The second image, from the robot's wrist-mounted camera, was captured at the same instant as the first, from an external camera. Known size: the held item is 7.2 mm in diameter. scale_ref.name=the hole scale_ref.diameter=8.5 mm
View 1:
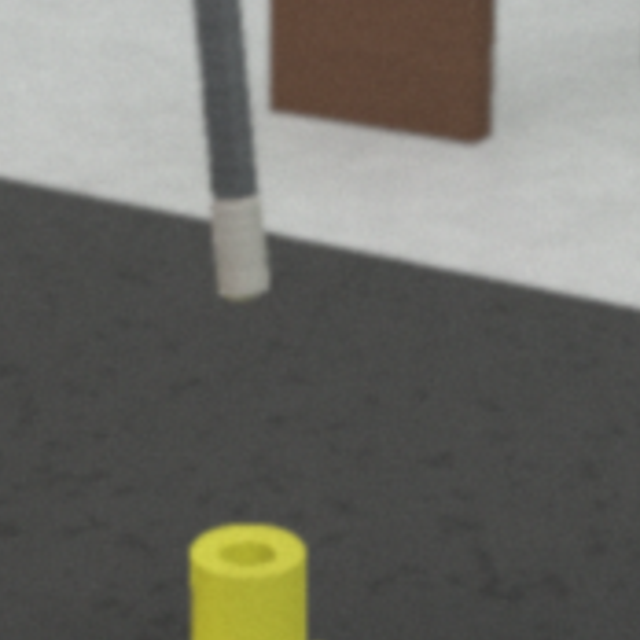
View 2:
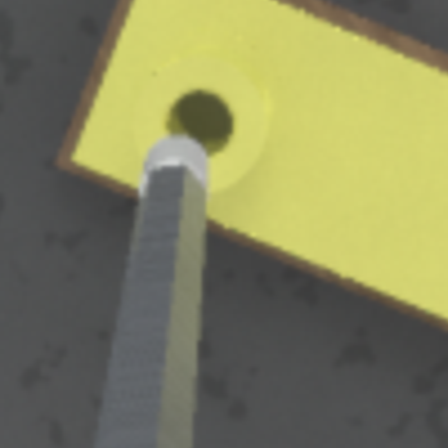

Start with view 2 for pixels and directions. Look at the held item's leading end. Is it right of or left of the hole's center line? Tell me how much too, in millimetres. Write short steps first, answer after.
Leading end at (176, 166), hole at (199, 124)
Gap along the axis ≈ 40.5 mm
Pushed straight in, it lands at (195, 132)
Its miss has a component of 4.3 px left
Scale that way ≈ 7.88 px/mm
Offset = 4.3 / 7.88 = 0.5 mm
So: 0.5 mm left
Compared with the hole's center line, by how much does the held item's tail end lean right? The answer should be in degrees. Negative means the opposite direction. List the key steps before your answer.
Leading end at (176, 166)
50 mm back along its center line: (162, 280)
If it were straight, that would be at (144, 224)
The difference has a component of 17.8 px right
At about 11.0 px/mm, that's 17.8 / 11.0 = 1.6 mm
Its tail end leans asin(1.6 / 50) = 2° that way, so its leading end points left
So: 2
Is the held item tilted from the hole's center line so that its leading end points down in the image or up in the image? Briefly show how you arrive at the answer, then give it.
Leading end at (176, 166)
50 mm back along its center line: (162, 280)
If it were straight, that would be at (144, 224)
The difference has a component of 56.2 px down in the image
At about 11.05 px/mm, that's 56.2 / 11.05 = 5.1 mm
Its tail end leans asin(5.1 / 50) = 6° that way, so its leading end points up in the image
So: Up
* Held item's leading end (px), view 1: (244, 294)
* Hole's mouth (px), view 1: (247, 550)
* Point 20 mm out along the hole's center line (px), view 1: (246, 429)
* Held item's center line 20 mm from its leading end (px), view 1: (231, 158)
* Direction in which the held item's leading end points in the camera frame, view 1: [0.10, 0.95, 0.29]
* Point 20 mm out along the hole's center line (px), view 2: (191, 139)
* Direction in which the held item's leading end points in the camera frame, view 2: [0.00, -0.39, 0.92]
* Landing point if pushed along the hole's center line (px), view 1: (247, 547)
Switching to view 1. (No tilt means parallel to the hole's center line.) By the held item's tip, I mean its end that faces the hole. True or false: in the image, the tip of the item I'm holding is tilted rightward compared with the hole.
True
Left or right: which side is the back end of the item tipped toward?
Left
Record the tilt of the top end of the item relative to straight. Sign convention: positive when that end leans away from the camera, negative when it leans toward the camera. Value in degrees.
4°
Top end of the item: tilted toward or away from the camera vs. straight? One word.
away
